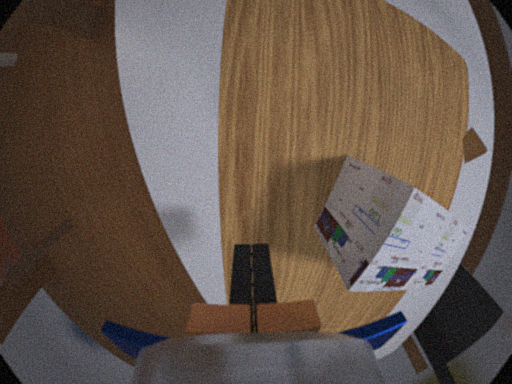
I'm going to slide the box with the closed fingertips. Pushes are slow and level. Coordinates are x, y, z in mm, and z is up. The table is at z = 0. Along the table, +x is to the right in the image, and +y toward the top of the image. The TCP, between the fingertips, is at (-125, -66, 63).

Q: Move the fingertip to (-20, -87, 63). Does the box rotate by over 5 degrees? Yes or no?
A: Yes

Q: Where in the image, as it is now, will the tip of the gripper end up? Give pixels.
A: (391, 263)

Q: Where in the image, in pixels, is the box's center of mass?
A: (400, 229)

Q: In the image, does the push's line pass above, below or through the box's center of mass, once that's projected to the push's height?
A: Below it

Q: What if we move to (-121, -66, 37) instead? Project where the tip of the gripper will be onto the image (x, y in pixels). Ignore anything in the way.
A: (255, 232)

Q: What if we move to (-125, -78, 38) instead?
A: (251, 248)

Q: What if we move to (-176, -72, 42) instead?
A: (176, 242)

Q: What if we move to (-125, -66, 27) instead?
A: (250, 224)

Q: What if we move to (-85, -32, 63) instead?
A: (332, 200)

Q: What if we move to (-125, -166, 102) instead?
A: (254, 374)

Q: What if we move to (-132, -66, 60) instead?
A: (238, 255)

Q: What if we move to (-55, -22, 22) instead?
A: (347, 162)
